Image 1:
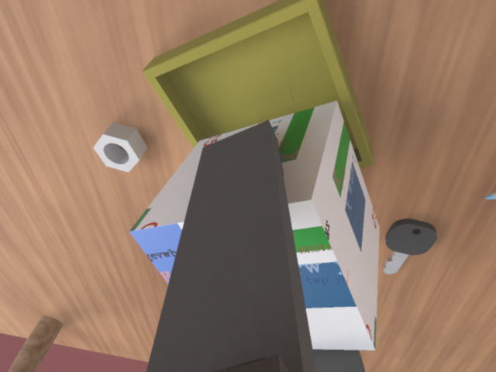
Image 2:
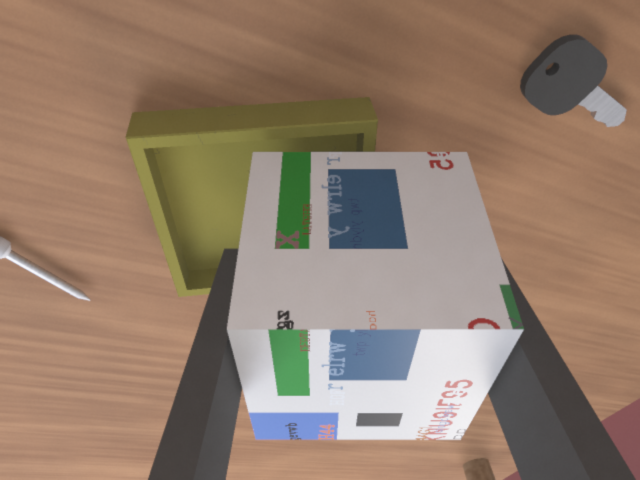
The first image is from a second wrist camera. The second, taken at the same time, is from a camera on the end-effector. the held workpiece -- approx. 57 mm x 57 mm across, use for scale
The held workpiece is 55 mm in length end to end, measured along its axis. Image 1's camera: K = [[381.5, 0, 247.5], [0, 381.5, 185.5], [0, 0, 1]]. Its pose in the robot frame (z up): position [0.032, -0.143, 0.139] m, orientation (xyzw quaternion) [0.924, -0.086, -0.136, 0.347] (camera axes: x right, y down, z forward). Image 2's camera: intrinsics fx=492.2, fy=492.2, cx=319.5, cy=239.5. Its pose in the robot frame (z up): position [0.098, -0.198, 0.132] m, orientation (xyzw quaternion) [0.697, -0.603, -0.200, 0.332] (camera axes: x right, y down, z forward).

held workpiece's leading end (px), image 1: (289, 183)
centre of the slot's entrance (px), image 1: (261, 120)
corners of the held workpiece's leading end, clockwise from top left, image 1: (199, 140), (337, 100), (379, 226), (255, 242)
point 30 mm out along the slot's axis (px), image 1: (245, 170)
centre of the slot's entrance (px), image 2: (264, 221)
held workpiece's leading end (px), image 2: (354, 225)
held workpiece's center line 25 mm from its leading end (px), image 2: (358, 291)
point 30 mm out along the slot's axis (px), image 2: (269, 295)
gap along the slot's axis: 7 mm
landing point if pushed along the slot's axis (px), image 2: (350, 210)
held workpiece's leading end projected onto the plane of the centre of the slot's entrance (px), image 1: (291, 172)
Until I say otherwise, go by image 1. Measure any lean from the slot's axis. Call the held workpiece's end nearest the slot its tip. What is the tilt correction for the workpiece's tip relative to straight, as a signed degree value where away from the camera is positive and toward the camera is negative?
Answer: -4.3°
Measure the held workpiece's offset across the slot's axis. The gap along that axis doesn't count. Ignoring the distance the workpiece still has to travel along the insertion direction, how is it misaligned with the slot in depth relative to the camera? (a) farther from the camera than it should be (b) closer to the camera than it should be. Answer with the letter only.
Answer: a
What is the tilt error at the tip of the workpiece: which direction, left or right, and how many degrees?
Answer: Right, 6.1°
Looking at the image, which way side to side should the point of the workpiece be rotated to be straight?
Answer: Left
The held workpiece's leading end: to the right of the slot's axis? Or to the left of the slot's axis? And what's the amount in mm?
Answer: 16 mm right
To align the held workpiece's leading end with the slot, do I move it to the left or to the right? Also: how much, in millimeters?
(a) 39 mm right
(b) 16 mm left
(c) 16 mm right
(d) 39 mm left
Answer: b
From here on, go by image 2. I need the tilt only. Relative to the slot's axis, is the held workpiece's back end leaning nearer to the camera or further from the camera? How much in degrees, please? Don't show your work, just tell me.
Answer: 2.0° further
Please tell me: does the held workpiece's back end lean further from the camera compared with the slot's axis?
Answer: yes
